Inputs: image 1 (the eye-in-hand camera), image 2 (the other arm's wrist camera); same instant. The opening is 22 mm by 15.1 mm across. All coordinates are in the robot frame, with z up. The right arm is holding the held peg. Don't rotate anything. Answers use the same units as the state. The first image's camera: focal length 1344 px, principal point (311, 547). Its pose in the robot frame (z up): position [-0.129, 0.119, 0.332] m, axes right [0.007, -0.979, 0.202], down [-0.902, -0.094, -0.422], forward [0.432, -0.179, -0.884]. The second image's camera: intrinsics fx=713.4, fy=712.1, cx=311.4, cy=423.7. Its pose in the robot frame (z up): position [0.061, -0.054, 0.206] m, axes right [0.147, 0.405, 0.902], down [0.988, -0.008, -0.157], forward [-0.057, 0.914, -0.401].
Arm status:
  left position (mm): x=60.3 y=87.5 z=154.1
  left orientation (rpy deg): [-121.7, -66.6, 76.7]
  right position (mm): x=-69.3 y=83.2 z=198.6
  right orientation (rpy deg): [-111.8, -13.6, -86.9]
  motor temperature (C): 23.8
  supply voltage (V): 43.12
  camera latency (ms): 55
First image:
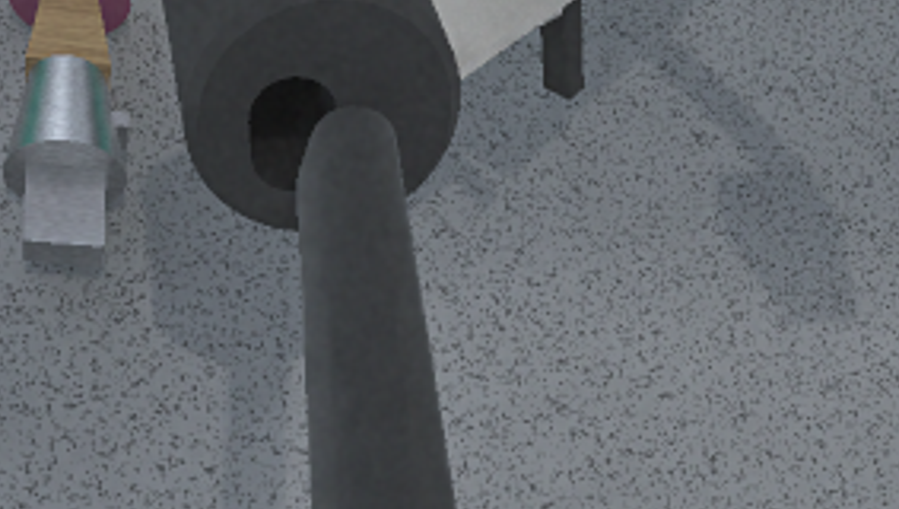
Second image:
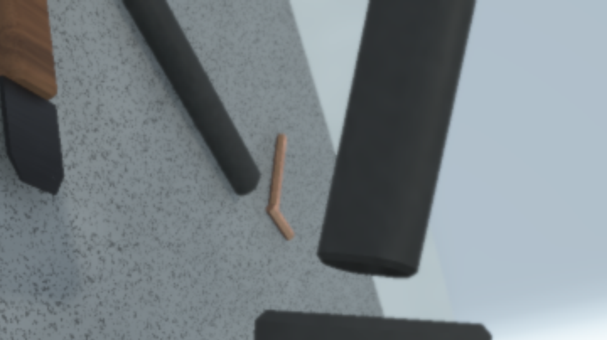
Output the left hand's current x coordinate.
60.3
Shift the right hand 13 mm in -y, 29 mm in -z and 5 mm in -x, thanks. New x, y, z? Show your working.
Now at x=-69.3 y=83.2 z=198.6
Move by x=-5.0 y=-13.0 z=-29.0
x: -69.3 - 5.0 = -74.3
y: 83.2 - 13.0 = 70.2
z: 198.6 - 29.0 = 169.6
=> x=-74.3 y=70.2 z=169.6
